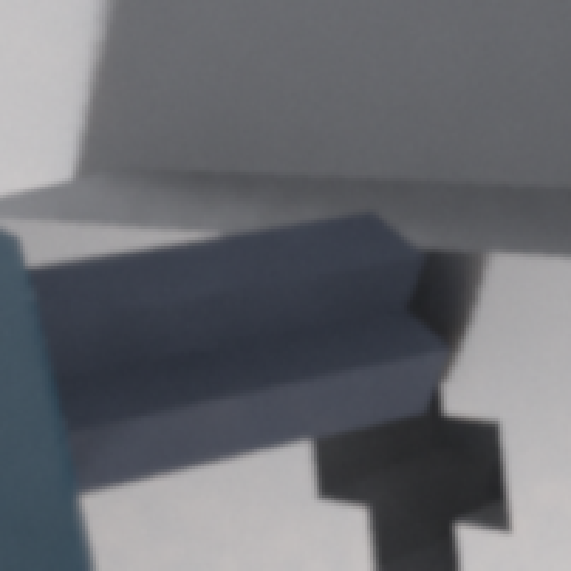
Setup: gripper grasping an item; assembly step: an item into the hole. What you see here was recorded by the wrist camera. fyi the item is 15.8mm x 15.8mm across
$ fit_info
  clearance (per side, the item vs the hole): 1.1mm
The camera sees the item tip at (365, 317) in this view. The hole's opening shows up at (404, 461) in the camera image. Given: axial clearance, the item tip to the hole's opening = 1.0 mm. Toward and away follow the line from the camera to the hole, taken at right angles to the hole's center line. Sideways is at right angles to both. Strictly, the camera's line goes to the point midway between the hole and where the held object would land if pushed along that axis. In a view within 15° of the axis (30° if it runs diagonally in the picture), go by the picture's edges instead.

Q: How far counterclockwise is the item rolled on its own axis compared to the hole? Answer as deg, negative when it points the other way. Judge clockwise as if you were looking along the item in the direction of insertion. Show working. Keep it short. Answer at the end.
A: Across its tip, its midline runs from (332, 399) to (399, 233)
Matched to the hole, that would run from (372, 420) to (358, 215)
So it's rolled about 31° clockwise
=> -31
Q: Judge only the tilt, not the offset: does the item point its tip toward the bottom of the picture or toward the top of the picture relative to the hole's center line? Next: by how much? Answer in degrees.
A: down, 5°
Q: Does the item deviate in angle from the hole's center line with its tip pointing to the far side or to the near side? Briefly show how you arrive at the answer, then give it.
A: If it were straight, the item would be seen about 39° from end-on
It's seen about 43° from end-on
Its back end leans 43 - 39 = 4° to the far side, so its tip points to the near side
=> near side
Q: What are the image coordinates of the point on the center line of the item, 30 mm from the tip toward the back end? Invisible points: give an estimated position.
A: (77, 375)
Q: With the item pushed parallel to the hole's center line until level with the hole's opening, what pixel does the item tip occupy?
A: (372, 315)
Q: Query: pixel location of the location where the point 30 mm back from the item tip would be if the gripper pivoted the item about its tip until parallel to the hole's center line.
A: (104, 403)
